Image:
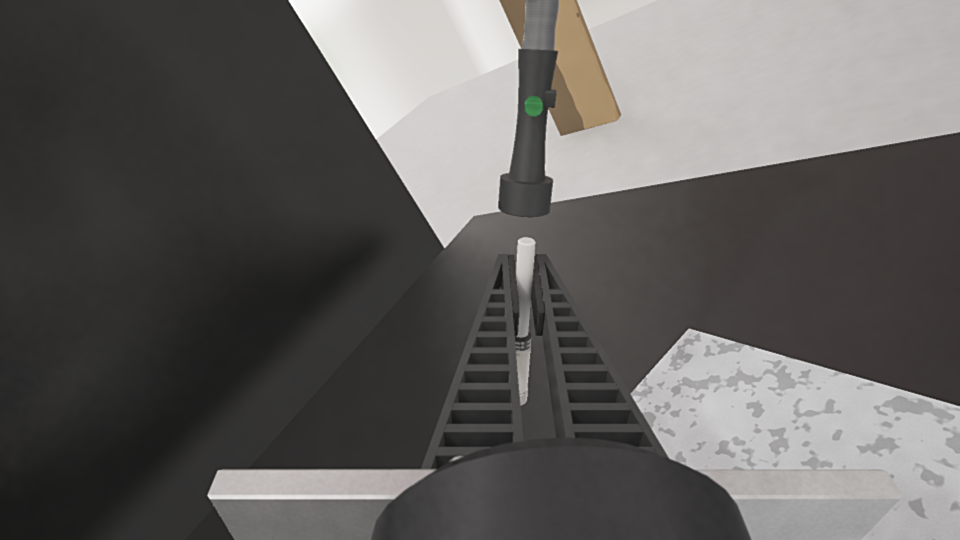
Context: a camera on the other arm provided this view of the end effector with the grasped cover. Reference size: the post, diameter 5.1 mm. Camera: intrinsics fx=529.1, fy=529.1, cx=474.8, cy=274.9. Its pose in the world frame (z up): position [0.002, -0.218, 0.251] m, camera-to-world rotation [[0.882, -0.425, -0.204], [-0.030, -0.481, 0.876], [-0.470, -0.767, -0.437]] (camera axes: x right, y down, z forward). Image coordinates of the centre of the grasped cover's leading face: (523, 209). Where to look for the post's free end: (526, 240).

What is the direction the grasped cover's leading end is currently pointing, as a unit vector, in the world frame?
[-0.51, -0.10, -0.85]
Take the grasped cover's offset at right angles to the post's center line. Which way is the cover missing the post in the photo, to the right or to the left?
It's missing it to the left.
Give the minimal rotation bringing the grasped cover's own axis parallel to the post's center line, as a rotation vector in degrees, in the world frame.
[5, -2, -3]
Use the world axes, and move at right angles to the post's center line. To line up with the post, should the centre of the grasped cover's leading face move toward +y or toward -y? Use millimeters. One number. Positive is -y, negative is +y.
4.0
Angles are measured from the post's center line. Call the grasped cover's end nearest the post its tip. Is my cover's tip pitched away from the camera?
No.
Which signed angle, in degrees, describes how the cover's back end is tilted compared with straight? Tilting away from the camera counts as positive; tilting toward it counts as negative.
+6°
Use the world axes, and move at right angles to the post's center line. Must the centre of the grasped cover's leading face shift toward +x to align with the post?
Yes
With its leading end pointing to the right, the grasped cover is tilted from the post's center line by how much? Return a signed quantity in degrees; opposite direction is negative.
-1
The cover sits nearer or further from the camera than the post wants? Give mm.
Further, 3.8 mm.
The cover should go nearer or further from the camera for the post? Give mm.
Nearer, 3.8 mm.
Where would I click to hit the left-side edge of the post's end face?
(519, 240)
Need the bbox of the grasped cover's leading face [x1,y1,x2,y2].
[497, 202, 549, 217]
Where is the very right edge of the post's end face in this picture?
(533, 240)
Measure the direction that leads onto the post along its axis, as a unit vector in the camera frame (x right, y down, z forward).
[-0.02, 0.88, 0.48]
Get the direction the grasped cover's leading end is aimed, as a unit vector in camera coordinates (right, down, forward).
[-0.05, 0.92, 0.39]
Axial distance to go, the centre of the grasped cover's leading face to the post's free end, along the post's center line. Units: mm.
8.0 mm
